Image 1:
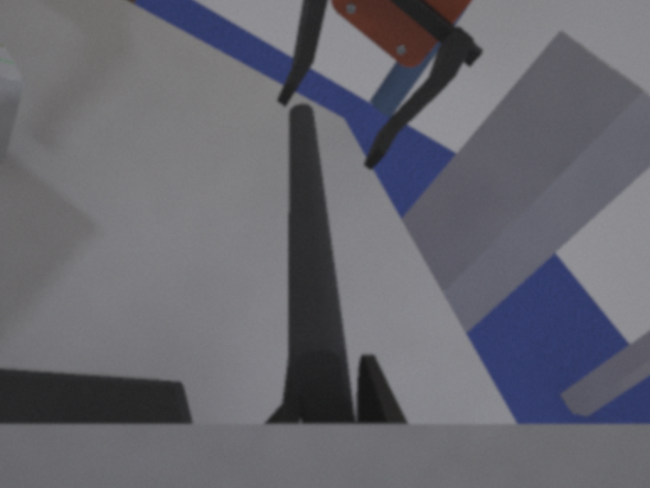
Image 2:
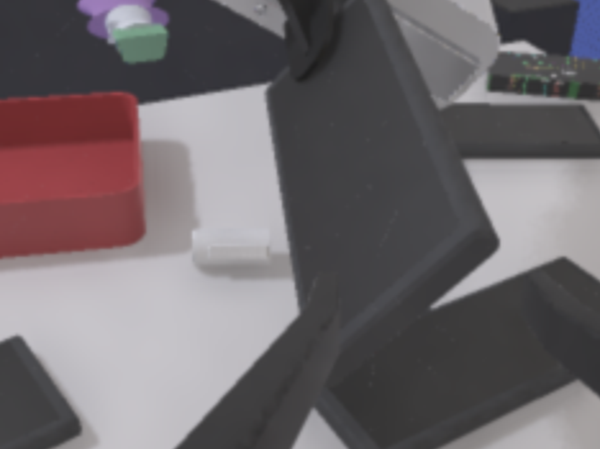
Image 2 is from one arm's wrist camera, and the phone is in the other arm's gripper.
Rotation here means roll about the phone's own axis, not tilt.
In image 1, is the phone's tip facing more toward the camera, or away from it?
away
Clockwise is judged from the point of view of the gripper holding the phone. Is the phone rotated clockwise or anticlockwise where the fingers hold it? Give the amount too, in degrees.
anticlockwise, 9°
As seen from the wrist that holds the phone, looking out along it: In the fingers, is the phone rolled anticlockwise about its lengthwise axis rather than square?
yes
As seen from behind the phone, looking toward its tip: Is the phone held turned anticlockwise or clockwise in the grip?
anticlockwise
